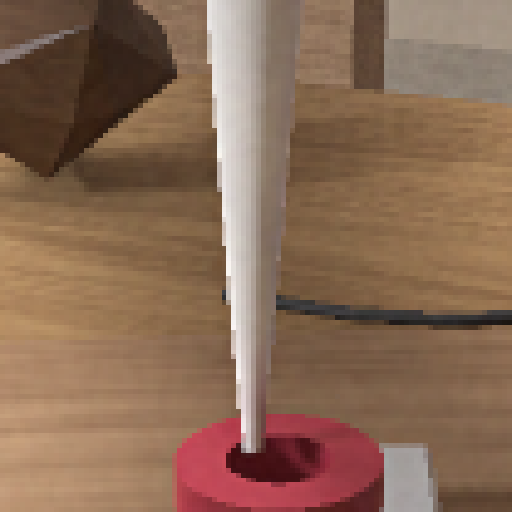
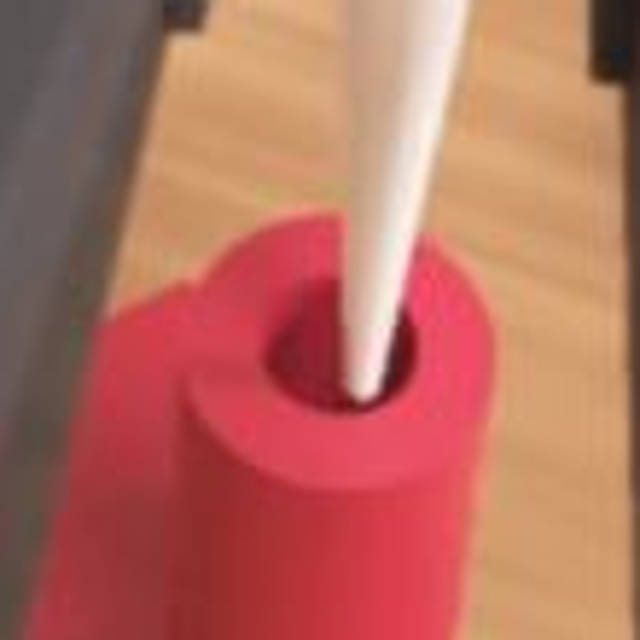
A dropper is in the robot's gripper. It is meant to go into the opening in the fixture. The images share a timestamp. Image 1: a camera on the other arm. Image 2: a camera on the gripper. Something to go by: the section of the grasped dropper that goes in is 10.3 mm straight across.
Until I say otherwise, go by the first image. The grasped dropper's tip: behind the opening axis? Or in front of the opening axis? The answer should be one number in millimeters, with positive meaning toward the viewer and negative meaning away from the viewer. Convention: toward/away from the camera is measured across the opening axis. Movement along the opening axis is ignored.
-2.3
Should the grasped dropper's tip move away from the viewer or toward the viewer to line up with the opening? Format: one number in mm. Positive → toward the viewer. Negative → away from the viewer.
2.3
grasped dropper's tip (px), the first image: (253, 447)
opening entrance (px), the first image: (279, 458)
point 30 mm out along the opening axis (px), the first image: (280, 180)
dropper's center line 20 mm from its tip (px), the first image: (252, 268)
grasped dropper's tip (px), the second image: (360, 384)
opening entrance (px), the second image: (339, 343)
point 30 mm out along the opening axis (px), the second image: (369, 37)
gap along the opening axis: 0.2 mm
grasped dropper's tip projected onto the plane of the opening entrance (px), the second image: (360, 385)
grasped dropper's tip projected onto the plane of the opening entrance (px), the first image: (253, 448)
